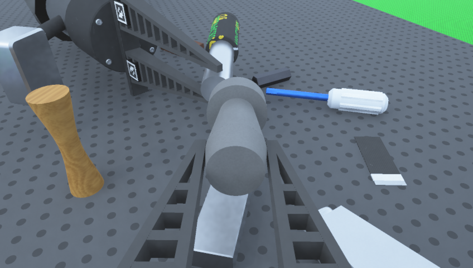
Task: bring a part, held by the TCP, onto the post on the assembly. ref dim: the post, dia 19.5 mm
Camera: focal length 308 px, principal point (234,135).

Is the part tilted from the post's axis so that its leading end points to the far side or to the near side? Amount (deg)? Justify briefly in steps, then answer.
Leading end at (237,104)
50 mm back along its center line: (236,149)
If it were straight, that would be at (235,164)
The difference has a component of 14.7 px to the near side
At about 1.85 px/mm, that's 14.7 / 1.85 = 7.9 mm
Its back end leans asin(7.9 / 50) = 9° that way, so its leading end points to the far side
=> 9° to the far side
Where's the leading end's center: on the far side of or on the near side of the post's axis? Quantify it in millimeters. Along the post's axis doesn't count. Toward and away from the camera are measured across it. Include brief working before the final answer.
Leading end at (237,104), post at (216,90)
Gap along the axis ≈ 24.6 mm
Pushed straight on, it lands at (237,84)
Its miss has a component of 8.3 px to the near side
Scale that way ≈ 1.45 px/mm
Offset = 8.3 / 1.45 = 5.7 mm
=> 5.7 mm to the near side
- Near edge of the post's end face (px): (217,76)
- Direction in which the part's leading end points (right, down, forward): [0.02, -0.45, 0.89]
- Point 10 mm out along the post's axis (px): (214,98)
